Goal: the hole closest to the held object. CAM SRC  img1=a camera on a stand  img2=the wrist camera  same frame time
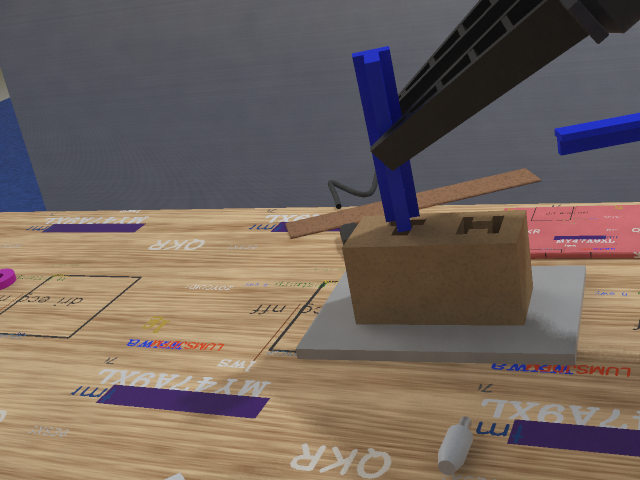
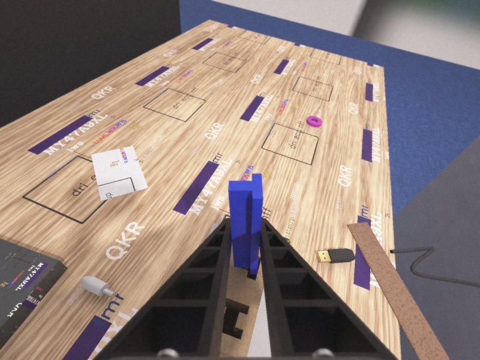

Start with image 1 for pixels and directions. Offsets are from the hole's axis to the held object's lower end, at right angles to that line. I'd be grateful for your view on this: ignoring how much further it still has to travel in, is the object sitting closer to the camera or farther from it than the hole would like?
closer

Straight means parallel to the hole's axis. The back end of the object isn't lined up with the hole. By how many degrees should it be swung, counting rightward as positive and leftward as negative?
+2°

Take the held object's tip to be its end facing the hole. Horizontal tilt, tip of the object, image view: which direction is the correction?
Left

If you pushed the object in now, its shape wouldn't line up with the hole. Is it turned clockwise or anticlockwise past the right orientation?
It's turned anticlockwise past it.

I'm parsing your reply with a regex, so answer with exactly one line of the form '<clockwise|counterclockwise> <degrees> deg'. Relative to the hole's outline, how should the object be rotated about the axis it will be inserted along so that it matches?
clockwise 17 deg

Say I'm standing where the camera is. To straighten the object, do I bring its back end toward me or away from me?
Away
